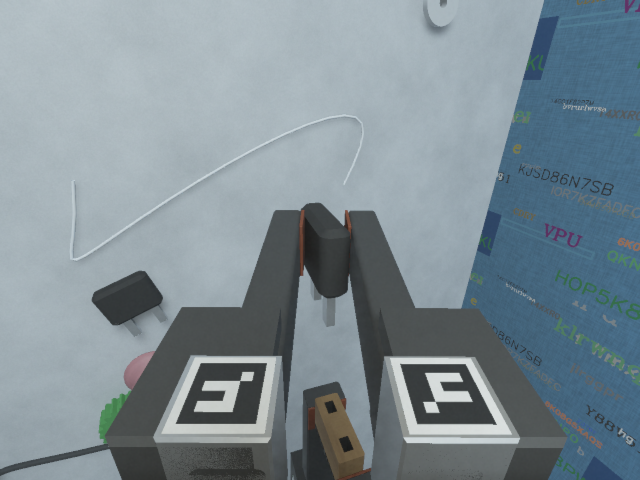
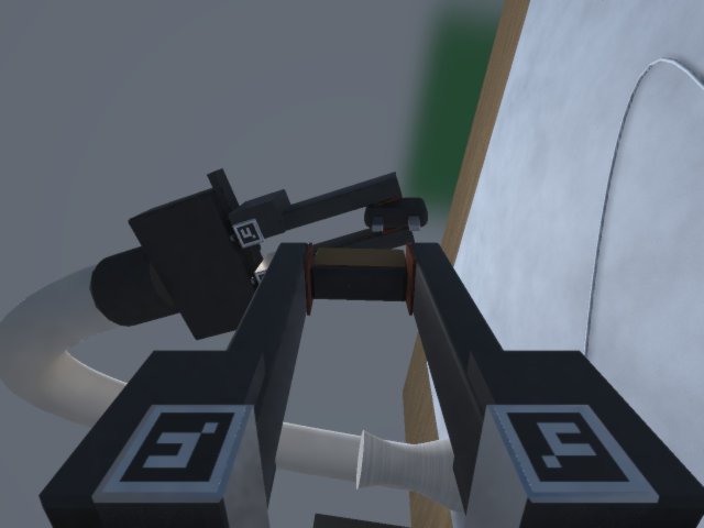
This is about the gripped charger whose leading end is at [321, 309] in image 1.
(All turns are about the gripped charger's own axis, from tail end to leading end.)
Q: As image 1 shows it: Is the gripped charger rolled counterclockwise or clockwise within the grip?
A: Counterclockwise
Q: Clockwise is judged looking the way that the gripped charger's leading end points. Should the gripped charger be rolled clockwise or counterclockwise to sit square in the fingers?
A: Clockwise
